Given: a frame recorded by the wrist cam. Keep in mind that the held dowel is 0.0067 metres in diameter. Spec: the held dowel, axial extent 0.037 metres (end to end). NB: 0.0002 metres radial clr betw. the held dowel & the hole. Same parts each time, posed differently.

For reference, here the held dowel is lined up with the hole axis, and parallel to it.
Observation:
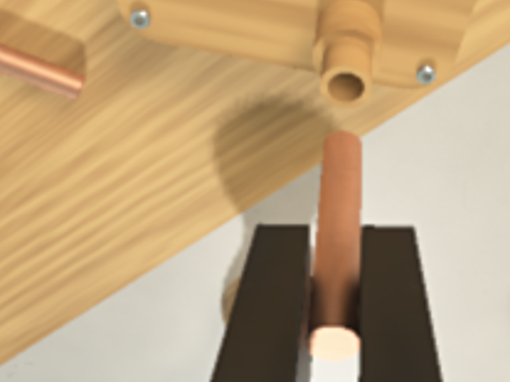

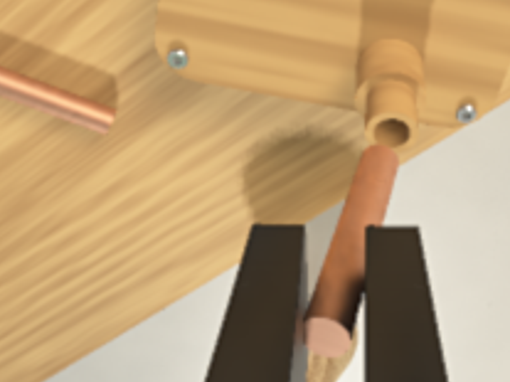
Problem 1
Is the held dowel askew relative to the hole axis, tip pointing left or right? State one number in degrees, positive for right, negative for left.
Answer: 11
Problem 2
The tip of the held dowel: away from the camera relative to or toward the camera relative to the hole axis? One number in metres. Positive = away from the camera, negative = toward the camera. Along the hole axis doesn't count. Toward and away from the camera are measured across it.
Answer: -0.0034
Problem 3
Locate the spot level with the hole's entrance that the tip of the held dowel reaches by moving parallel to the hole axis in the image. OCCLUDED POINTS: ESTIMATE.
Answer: (379, 119)

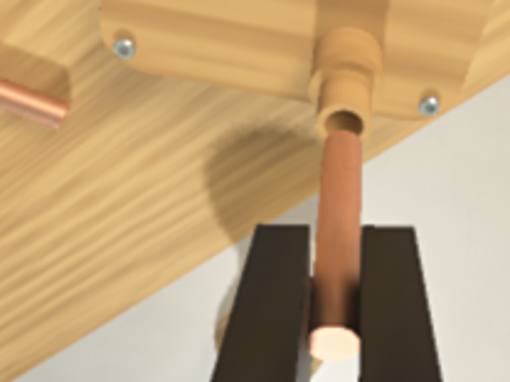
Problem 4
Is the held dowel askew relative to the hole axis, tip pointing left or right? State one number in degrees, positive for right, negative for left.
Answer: 0
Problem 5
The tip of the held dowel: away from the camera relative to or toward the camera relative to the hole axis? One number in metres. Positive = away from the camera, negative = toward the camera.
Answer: 0.0000
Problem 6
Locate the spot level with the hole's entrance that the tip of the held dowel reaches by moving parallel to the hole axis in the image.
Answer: (344, 125)

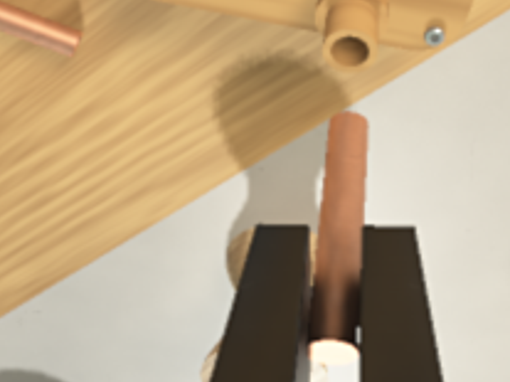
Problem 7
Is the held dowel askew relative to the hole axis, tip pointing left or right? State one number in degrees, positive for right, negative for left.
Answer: 1
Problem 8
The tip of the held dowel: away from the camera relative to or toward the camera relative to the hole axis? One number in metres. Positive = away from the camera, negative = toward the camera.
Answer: 0.0037
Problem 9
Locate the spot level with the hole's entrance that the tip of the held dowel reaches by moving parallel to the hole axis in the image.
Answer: (352, 67)

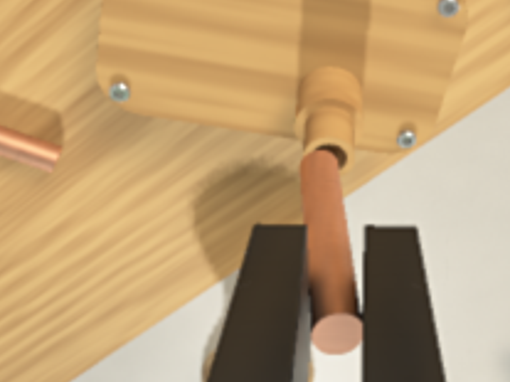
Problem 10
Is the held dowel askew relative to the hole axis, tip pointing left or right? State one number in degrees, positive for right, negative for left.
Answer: -5
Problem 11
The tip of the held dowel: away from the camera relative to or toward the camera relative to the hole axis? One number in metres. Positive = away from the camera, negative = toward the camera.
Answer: -0.0075
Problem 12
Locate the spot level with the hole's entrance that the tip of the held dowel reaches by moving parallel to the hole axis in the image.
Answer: (319, 126)

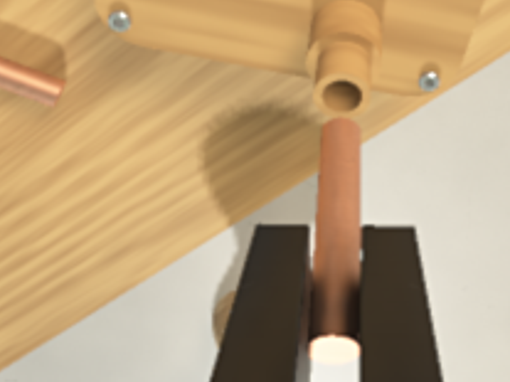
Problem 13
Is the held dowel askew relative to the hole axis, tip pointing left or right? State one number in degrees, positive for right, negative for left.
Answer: -1
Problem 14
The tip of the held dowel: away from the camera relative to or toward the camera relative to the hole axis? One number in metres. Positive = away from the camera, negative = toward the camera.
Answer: 0.0024
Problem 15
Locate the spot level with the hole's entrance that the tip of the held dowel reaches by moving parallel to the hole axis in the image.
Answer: (342, 107)
